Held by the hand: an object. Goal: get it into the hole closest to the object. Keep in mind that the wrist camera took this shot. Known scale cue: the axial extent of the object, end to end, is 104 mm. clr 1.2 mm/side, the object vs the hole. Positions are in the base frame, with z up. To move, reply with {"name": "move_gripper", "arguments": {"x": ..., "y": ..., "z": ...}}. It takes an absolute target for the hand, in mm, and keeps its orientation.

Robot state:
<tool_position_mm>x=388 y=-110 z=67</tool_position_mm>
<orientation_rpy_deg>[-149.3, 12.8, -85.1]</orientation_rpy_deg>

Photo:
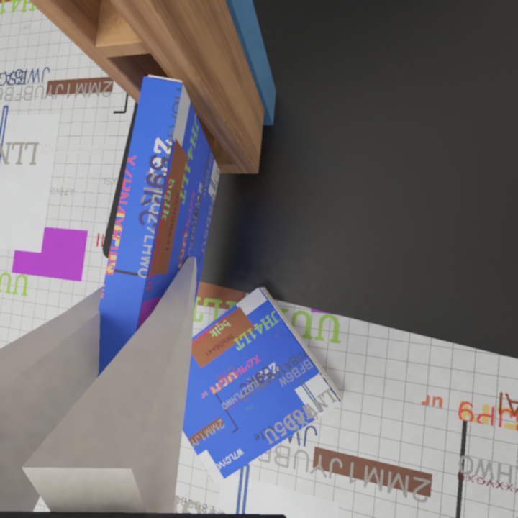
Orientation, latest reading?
[-149.3, 12.8, -85.1]
